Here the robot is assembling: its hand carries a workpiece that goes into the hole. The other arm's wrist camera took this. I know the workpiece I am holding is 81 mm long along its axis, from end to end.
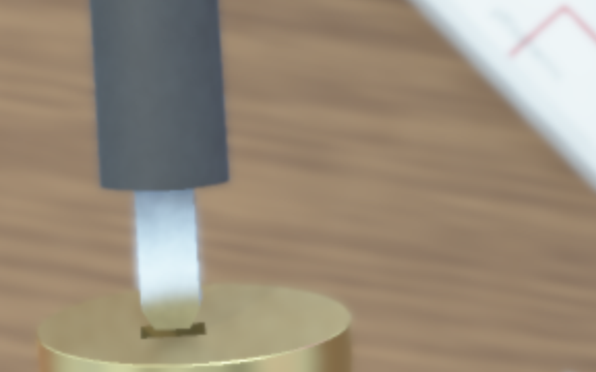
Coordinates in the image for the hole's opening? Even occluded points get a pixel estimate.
(173, 330)
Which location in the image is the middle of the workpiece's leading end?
(173, 326)
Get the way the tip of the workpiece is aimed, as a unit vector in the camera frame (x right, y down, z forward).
[0.05, 0.96, 0.29]
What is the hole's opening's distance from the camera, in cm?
13.2 cm
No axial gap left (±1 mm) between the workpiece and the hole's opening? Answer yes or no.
yes
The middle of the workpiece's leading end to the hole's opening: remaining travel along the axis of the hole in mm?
1 mm
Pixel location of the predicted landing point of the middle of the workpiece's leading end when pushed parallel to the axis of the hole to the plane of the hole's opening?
(173, 334)
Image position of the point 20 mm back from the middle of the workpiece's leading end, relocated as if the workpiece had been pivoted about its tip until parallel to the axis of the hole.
(158, 76)
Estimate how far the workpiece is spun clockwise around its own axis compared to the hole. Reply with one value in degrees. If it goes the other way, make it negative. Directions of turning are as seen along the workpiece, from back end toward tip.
5.1
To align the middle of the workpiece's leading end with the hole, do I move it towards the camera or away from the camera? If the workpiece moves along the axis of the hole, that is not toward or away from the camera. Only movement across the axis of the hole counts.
away
